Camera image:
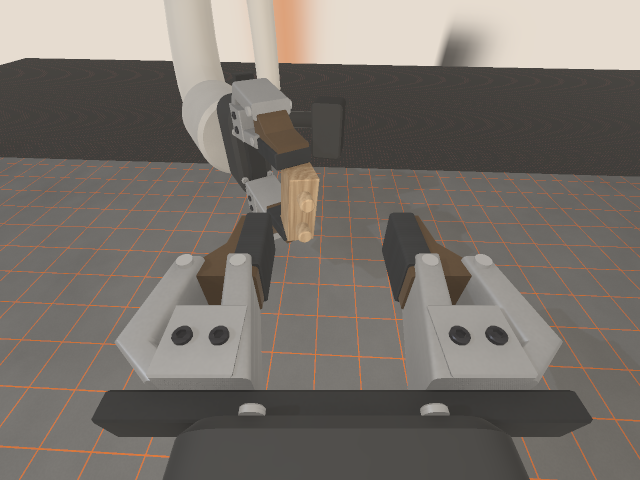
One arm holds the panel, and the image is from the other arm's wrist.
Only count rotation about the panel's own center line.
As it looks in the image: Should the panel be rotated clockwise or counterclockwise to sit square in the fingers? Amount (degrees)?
6° counterclockwise
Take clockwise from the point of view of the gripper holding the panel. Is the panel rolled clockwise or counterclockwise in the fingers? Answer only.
counterclockwise
